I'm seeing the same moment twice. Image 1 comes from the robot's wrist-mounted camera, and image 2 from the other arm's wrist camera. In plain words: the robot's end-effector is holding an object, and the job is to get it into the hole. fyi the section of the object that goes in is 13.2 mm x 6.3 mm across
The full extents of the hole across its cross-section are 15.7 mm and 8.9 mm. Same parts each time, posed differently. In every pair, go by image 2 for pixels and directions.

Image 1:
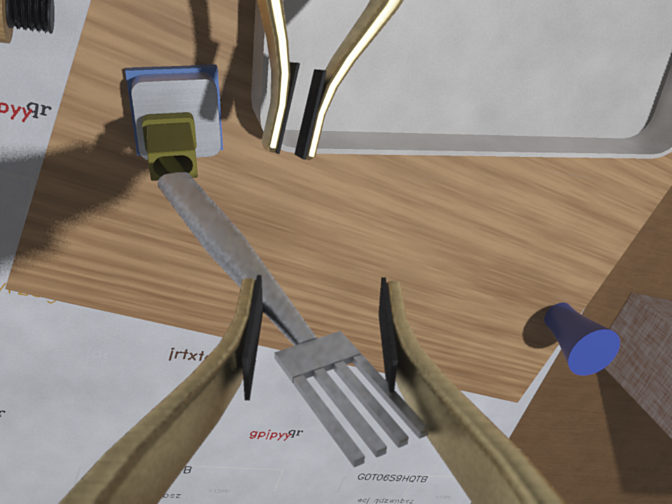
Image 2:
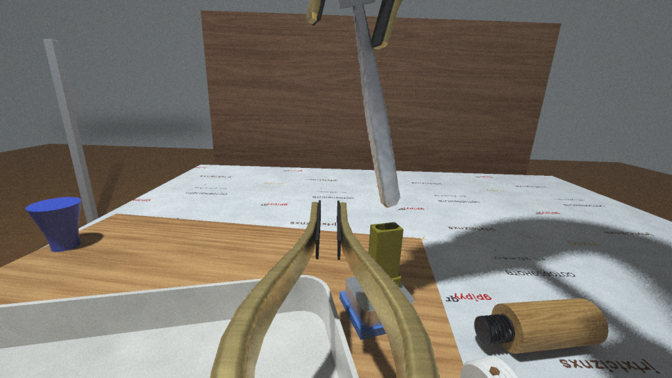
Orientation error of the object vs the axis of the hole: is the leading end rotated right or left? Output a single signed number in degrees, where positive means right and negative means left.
+13

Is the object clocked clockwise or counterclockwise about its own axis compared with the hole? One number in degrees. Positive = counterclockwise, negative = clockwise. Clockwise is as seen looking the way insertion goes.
0

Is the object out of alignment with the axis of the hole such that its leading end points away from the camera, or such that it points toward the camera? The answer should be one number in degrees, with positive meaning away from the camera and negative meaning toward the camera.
+7

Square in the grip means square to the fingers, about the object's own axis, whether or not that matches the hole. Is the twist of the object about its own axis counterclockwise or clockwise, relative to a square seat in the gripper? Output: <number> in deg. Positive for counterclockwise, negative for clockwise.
0

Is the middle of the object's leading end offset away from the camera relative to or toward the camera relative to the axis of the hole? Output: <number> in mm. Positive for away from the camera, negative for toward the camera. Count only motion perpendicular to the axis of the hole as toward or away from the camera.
-0.7
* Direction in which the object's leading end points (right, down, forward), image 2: [0.22, 0.91, 0.36]

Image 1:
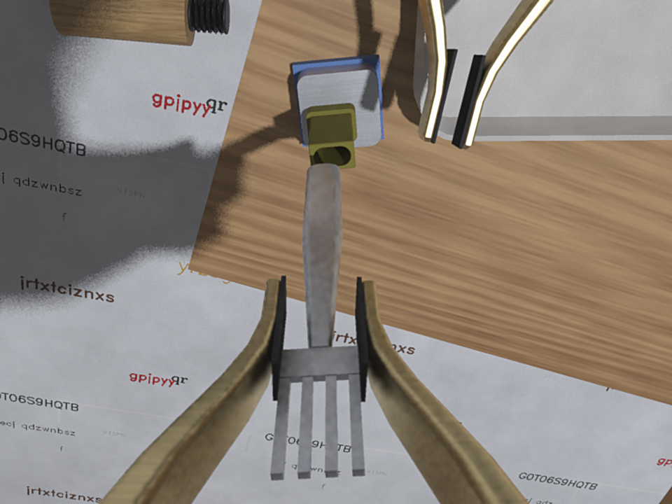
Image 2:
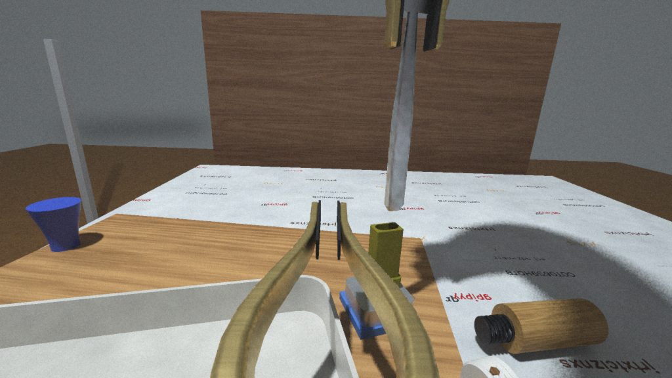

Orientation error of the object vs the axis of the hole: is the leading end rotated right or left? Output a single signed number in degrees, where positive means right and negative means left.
0

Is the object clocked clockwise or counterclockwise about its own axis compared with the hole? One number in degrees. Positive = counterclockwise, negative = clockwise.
-2

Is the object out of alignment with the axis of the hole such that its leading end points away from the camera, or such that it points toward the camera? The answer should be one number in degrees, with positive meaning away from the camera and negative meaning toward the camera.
0

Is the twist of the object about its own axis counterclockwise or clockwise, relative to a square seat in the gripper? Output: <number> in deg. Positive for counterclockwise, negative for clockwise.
+5

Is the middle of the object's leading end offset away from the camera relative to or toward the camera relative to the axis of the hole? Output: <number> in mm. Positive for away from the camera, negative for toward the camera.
+1.6
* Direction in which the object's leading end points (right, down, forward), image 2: [-0.03, 0.95, 0.30]

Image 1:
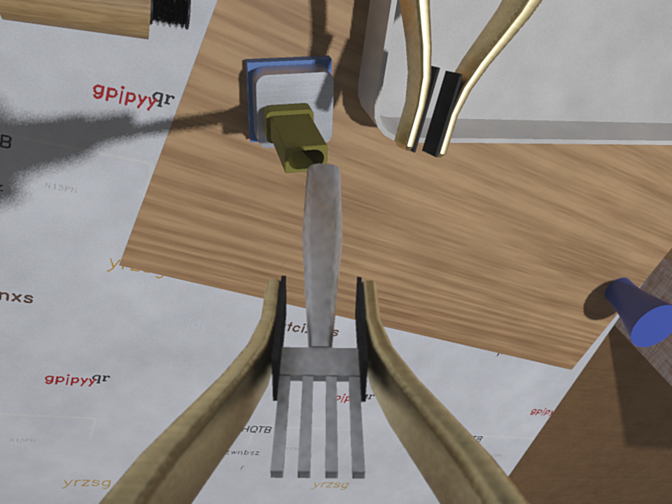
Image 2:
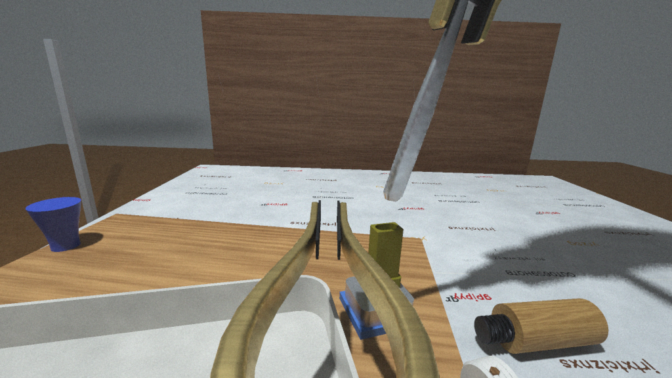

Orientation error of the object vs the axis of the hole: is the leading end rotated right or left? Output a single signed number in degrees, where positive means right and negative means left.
-14

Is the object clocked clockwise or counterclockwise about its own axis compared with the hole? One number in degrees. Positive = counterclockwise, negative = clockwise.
0

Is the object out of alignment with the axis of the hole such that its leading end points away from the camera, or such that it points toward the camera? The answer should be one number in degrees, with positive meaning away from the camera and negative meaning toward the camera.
-4

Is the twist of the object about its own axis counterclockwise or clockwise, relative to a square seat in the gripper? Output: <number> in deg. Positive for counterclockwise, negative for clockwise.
0

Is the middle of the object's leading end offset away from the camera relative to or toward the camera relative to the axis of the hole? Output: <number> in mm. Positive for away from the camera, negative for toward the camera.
-6.4
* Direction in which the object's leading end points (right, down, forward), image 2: [-0.28, 0.92, 0.27]
